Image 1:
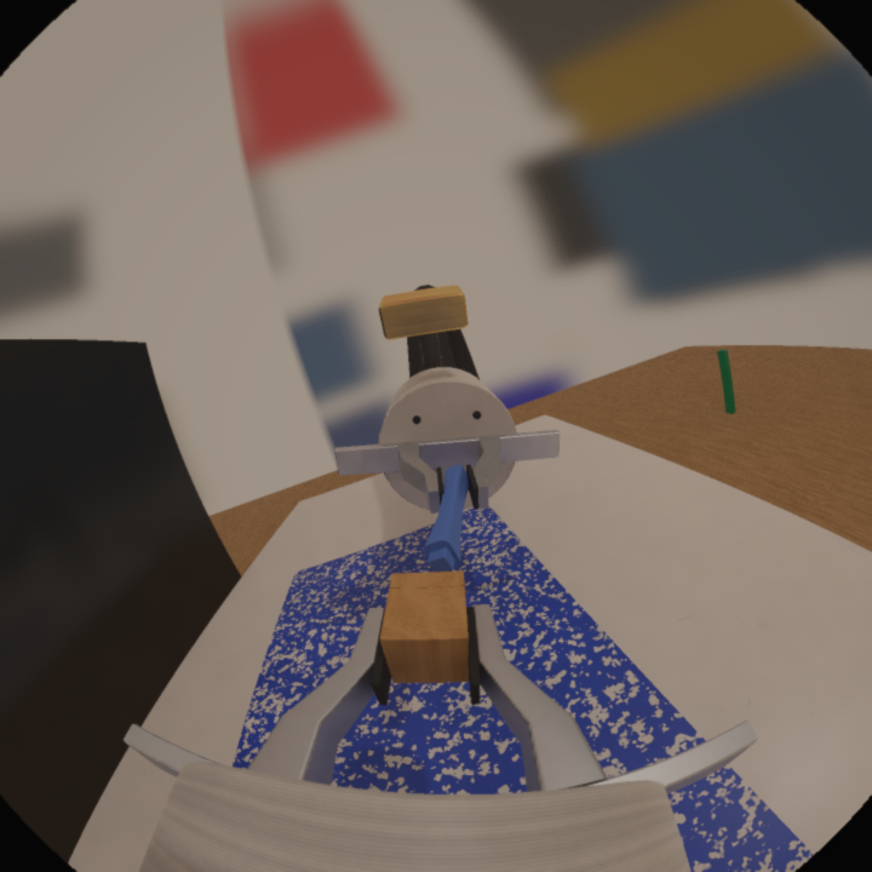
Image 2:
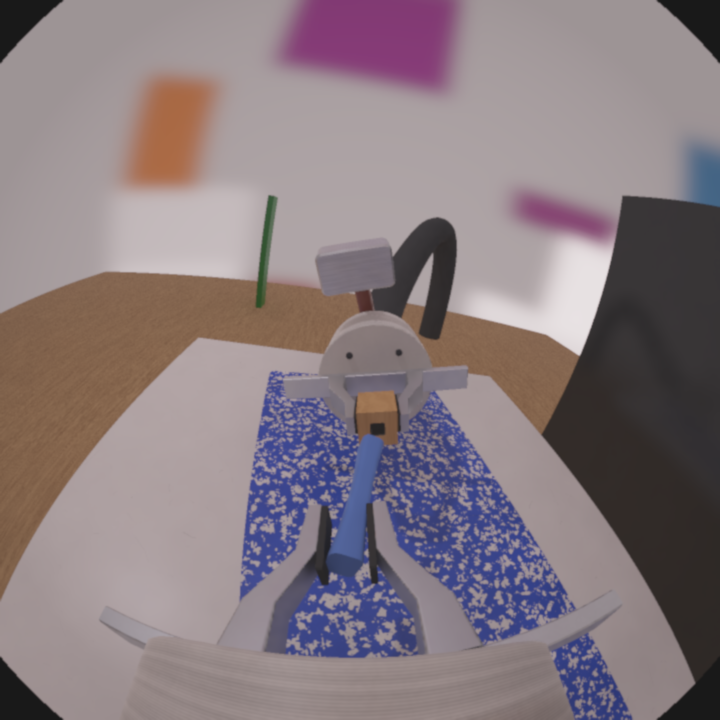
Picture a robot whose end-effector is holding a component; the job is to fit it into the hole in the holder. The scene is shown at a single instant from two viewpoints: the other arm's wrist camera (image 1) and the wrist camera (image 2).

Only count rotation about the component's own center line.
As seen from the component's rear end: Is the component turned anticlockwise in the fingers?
No
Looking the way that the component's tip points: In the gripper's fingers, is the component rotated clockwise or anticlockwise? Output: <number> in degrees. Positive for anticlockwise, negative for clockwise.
-23
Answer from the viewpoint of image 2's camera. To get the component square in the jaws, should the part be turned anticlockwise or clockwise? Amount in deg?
Anticlockwise, 23°
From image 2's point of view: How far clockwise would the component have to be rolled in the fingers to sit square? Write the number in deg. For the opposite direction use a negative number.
-23
